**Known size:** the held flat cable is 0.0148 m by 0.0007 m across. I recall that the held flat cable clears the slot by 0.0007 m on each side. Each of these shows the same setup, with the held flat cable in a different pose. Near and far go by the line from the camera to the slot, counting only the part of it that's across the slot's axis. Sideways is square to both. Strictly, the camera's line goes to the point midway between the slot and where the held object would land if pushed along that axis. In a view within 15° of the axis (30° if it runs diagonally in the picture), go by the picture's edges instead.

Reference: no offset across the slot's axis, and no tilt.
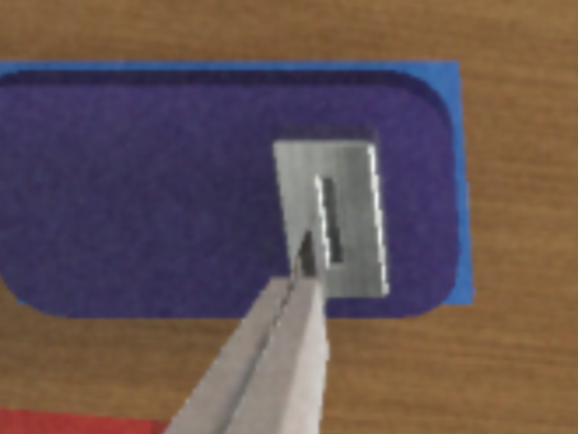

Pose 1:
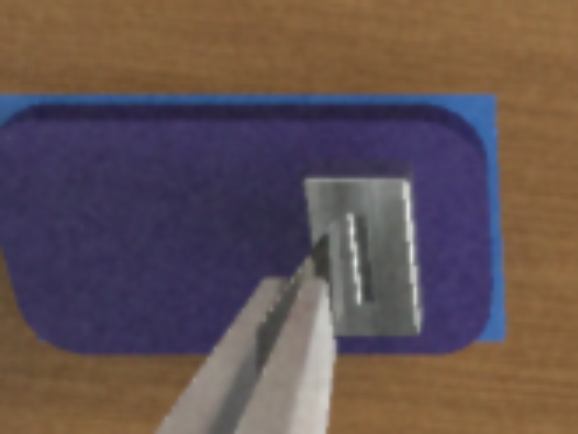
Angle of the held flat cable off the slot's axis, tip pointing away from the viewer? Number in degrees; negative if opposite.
6

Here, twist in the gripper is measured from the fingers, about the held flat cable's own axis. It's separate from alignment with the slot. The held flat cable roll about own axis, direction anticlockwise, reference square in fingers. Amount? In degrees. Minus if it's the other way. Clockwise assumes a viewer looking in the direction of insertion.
-1

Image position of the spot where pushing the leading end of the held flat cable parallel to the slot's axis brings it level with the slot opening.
(340, 260)

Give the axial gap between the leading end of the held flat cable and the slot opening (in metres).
0.0013

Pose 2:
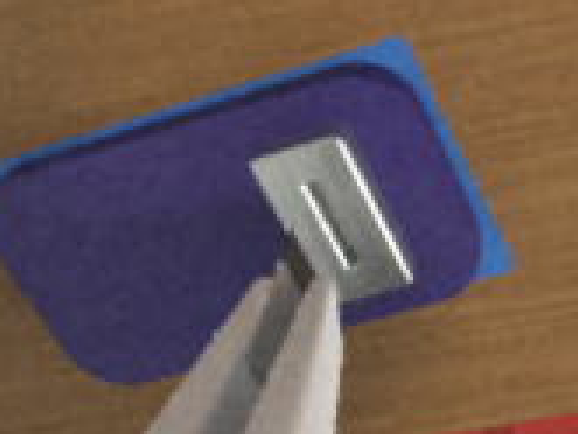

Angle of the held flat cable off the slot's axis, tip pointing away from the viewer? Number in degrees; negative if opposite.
1

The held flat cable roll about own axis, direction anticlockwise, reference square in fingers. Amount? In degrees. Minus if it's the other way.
19

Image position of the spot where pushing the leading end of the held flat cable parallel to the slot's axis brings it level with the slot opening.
(330, 222)

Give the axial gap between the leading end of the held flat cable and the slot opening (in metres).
0.0082

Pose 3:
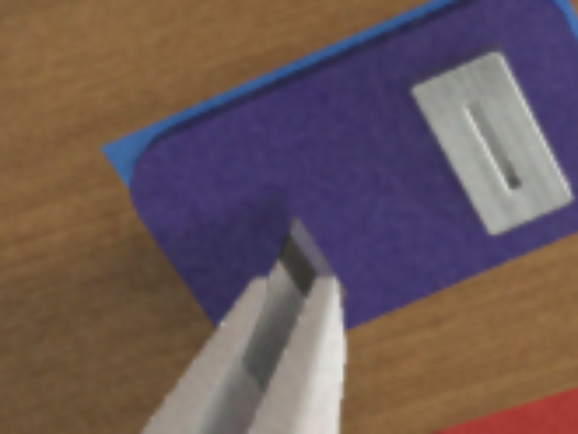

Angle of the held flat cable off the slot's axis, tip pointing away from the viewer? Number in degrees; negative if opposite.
-5

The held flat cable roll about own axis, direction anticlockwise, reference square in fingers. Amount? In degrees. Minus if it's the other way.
23

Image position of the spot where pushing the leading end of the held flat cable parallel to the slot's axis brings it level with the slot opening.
(328, 215)

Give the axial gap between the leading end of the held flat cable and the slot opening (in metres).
0.0110
